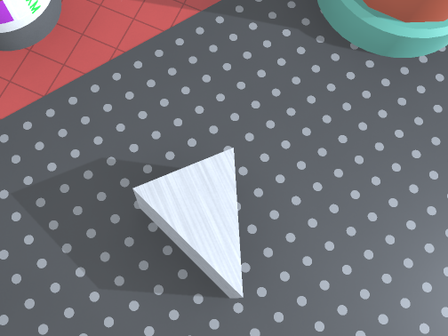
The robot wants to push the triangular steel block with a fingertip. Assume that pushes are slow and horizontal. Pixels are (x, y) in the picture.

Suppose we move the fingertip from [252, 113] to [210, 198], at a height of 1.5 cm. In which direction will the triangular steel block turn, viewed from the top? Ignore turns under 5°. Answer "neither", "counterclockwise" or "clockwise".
neither
